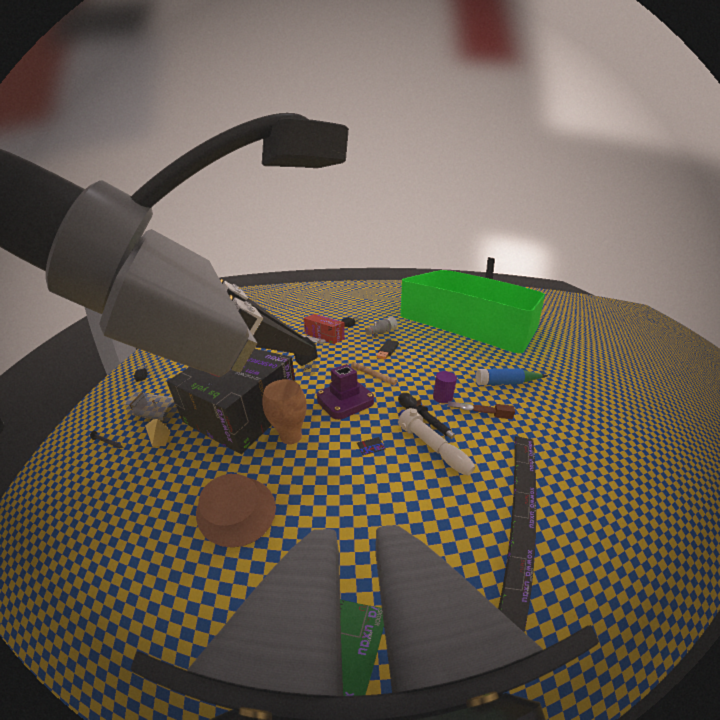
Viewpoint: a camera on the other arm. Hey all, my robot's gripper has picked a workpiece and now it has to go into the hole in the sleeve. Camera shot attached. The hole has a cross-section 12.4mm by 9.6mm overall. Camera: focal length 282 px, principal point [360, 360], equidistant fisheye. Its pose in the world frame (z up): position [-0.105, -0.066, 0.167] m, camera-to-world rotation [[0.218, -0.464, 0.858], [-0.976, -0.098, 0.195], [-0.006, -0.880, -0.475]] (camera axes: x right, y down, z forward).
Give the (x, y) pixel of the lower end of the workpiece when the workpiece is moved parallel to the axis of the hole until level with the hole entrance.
[310, 380]

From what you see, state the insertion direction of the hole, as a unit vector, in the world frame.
[0.00, 0.00, -1.00]

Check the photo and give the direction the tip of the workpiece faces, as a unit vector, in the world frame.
[0.22, 0.01, -0.97]

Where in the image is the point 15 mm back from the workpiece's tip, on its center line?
[306, 359]

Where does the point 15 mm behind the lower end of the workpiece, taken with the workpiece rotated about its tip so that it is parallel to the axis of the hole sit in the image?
[308, 356]

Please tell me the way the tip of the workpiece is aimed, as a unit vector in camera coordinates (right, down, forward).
[0.05, 0.75, 0.66]

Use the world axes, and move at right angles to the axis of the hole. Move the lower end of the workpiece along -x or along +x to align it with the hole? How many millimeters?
+x, 23.6 mm

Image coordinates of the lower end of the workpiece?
[309, 372]

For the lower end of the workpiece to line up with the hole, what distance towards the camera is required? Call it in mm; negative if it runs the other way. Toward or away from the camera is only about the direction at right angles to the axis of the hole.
-13.7

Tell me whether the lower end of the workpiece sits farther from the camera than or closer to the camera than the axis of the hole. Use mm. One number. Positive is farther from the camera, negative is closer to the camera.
-13.7

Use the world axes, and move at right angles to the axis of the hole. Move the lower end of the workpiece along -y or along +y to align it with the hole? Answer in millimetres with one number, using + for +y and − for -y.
-24.0

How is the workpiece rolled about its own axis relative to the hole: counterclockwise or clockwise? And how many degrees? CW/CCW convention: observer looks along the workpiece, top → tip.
Hard to tell from this view: somewhere between 25 degrees clockwise and 11 degrees counterclockwise. I'd look again from closer, or from another side.

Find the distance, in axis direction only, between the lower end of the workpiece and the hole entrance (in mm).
9.1 mm

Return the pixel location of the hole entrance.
[343, 370]

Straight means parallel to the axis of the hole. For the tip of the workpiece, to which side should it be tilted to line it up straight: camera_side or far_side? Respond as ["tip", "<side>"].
["tip", "camera_side"]

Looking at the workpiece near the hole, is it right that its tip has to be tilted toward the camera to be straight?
Yes

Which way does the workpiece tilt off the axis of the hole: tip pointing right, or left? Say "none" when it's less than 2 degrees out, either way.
Right
